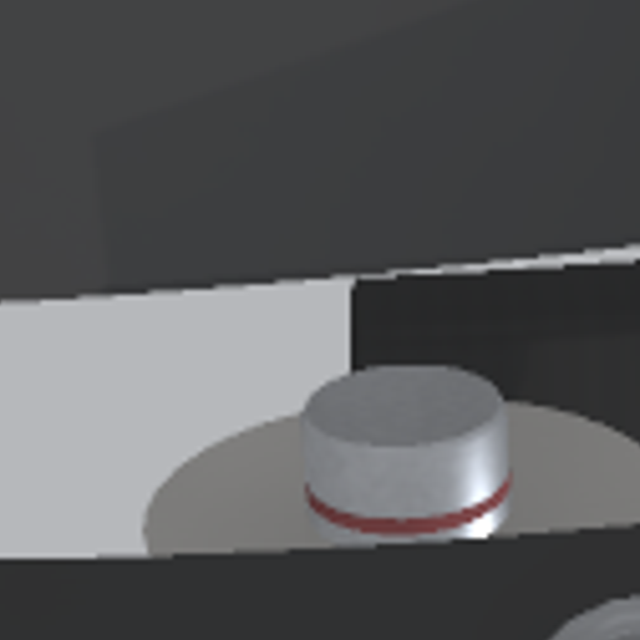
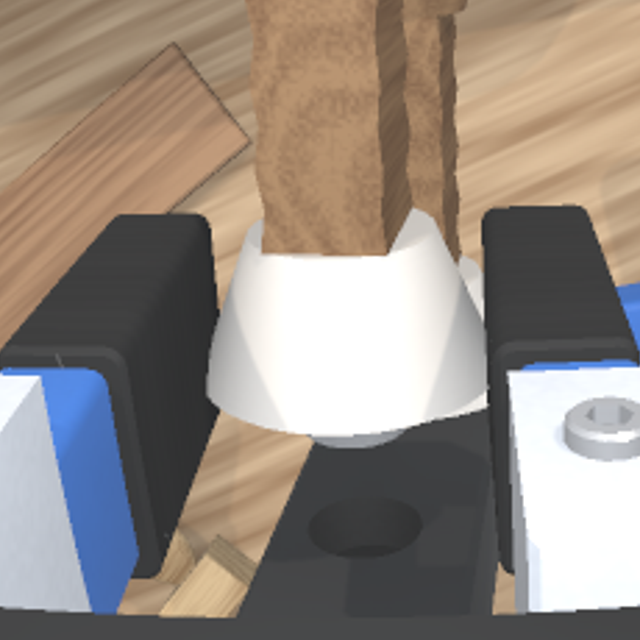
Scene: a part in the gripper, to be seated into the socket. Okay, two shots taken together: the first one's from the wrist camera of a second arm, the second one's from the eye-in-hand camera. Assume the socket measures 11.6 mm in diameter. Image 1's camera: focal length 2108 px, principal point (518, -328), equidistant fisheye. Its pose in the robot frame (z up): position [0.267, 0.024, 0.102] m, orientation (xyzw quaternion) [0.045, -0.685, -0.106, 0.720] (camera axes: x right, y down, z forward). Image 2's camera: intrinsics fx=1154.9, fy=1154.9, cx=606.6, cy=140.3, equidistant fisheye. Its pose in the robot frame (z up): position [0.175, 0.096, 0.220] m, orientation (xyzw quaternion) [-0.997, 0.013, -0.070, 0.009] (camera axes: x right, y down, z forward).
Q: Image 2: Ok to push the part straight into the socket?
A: Yes. It's lined up and straight, so slide it straight in.
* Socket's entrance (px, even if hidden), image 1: (391, 194)
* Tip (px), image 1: (402, 403)
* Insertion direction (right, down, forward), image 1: [-0.05, -0.99, -0.09]
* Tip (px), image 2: (355, 422)
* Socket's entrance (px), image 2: (365, 526)
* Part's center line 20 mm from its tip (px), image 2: (341, 225)
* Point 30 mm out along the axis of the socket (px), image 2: (342, 245)
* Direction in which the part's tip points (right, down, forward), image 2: [-0.01, 0.97, 0.24]
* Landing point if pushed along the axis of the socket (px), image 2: (365, 525)
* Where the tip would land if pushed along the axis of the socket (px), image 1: (387, 194)

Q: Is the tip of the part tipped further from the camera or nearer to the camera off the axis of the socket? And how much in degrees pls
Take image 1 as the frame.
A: 0 degrees
